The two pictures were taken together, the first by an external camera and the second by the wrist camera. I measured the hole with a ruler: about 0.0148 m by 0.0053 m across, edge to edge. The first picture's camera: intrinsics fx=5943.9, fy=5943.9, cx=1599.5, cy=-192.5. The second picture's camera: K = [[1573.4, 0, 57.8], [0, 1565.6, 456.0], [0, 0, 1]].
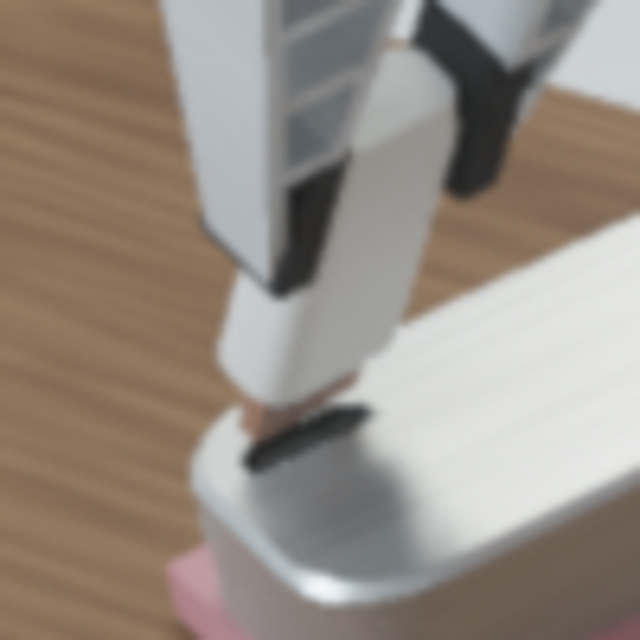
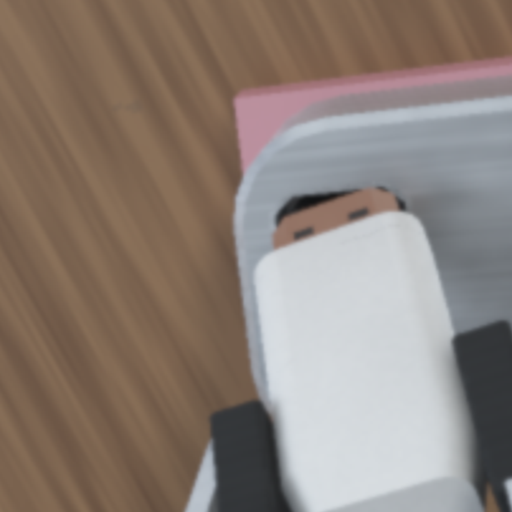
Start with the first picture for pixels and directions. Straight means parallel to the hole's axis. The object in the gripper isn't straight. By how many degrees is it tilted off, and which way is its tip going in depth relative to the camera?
19°, tip away from the camera

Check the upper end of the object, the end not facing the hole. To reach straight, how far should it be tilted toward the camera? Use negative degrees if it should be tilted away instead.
-19°

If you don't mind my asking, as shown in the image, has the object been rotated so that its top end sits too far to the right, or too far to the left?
Its top end sits 18° too far to the right.

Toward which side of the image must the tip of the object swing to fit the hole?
Right

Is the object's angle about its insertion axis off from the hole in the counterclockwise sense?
Yes.
